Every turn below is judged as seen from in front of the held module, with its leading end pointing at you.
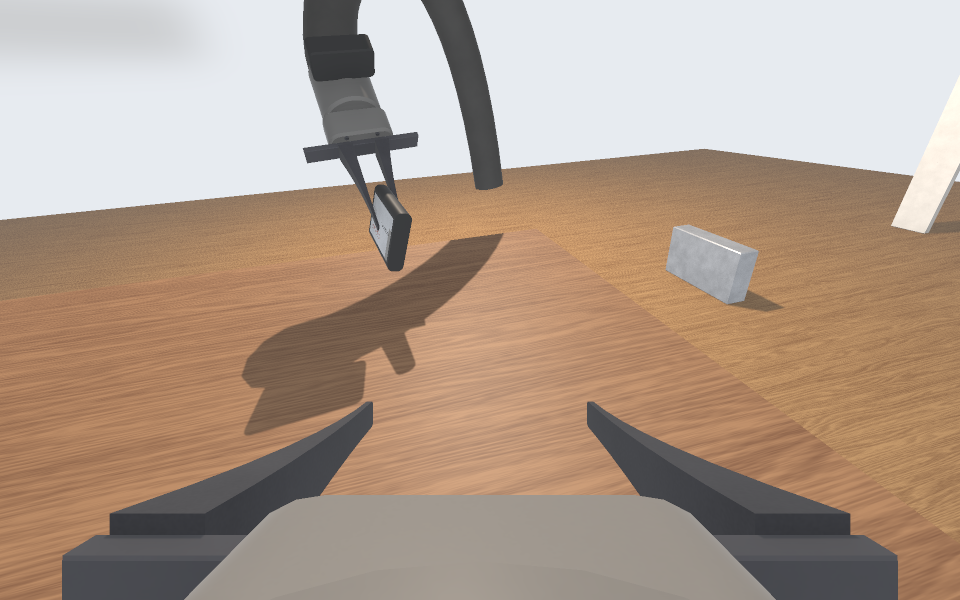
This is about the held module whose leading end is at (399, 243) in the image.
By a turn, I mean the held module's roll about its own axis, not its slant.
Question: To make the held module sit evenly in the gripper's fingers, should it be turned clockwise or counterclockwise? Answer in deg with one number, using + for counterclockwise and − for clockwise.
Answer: 18.8
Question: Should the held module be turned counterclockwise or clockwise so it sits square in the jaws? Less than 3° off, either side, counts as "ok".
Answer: counterclockwise
